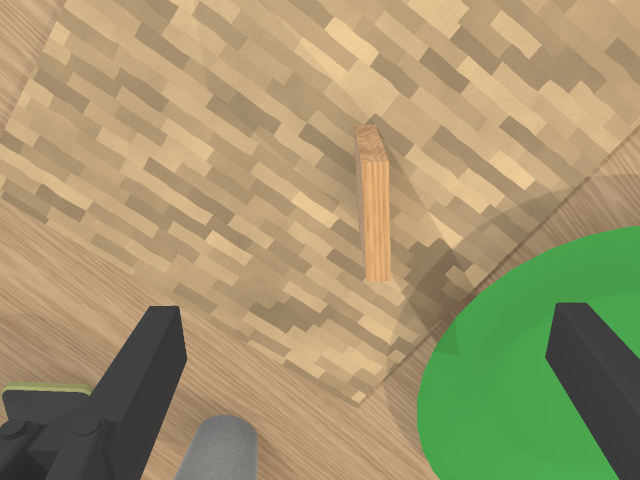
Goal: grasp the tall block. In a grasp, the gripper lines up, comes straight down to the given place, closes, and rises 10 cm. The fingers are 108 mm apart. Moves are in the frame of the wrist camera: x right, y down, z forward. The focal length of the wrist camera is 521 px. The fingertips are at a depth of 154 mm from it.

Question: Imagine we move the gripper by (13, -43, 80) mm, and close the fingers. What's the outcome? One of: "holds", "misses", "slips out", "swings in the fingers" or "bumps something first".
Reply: misses

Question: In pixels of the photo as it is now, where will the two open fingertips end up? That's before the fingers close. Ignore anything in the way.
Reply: (258, 206) and (499, 203)

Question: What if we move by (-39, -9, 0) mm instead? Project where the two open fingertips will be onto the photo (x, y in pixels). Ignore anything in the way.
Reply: (52, 303) and (417, 300)

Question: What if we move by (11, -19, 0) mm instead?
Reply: (219, 270) and (586, 267)

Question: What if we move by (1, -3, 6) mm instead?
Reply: (192, 322) and (545, 319)
